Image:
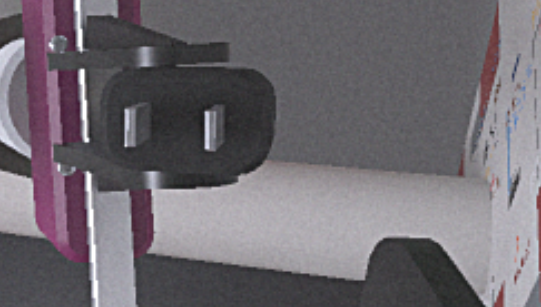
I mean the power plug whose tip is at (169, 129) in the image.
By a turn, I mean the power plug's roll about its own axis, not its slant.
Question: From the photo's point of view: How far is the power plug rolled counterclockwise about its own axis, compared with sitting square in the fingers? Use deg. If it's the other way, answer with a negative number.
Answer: -5
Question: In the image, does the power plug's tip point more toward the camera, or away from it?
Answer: Toward
